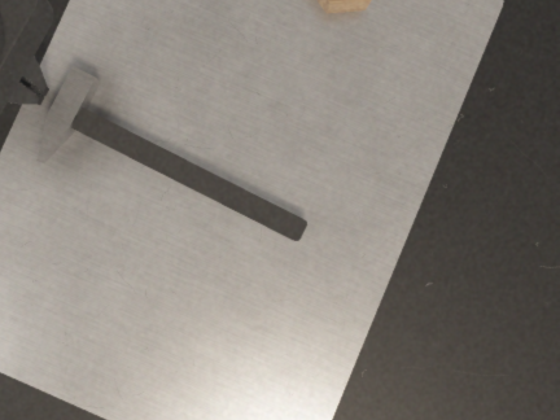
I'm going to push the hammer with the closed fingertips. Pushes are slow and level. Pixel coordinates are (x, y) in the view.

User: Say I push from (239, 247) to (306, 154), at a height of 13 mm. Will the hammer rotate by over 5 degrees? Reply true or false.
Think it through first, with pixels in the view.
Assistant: In the view, it goes mostly up.
The center of mass is at (85, 118).
The push's line passes right of the center of mass.
Pushing up, right of the center of mass, turns it counterclockwise.
Answer: true
